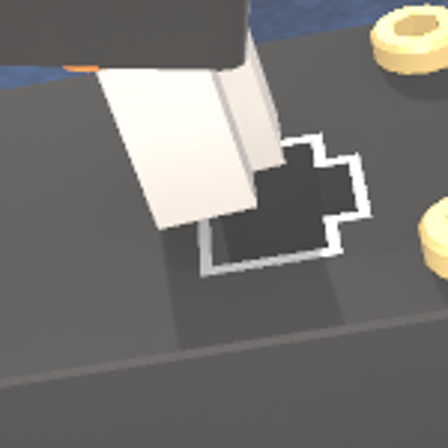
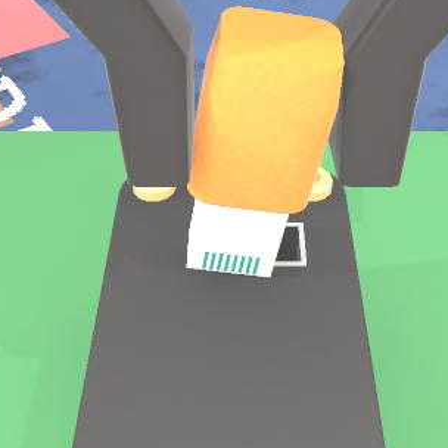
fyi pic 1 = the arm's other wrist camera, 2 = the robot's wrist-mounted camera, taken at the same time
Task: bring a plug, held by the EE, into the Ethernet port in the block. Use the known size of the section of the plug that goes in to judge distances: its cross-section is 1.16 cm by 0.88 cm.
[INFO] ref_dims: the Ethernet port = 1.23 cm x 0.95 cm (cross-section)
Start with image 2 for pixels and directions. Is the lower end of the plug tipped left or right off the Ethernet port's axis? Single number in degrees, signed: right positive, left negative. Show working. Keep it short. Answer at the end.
Lower end at (228, 255)
30 mm back along its center line: (269, 89)
If it were straight, that would be at (226, 74)
The difference has a component of 42.8 px right
At about 8.4 px/mm, that's 42.8 / 8.4 = 5.1 mm
Its tail end leans asin(5.1 / 30) = 10° that way, so its lower end points left
So: -10

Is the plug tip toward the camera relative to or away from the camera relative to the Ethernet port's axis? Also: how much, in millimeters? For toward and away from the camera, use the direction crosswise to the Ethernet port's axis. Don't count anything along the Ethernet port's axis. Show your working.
Image 2: lower end at (228, 255), Ethernet port at (257, 243)
Image 1: lower end at (202, 159), Ethernet port at (264, 201)
Let g be the gap along the axis, d the offset away from image 2's camera, and s the offset to the right in image 2
s ≈ -4.1 mm
In image 2 it looks -1.7 mm out along the axis: 0.72 g + 0.69 d + 0.02 s = -1.7
In image 1 it looks -3.4 mm across the axis (right is positive): 1.0 d - 0.07 s = -3.4
Solving: g = 1.3 mm, d = -3.7 mm
So: toward, 3.7 mm

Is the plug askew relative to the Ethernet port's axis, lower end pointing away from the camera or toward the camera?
away
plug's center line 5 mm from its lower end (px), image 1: (182, 105)
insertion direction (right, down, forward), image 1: [0.23, 0.91, 0.34]
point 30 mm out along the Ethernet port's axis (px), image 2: (259, 67)
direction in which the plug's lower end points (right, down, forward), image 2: [-0.17, 0.77, 0.62]
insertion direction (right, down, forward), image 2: [0.00, 0.83, 0.56]
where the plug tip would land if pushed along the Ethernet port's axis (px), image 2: (228, 262)
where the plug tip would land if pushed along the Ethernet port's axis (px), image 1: (206, 176)
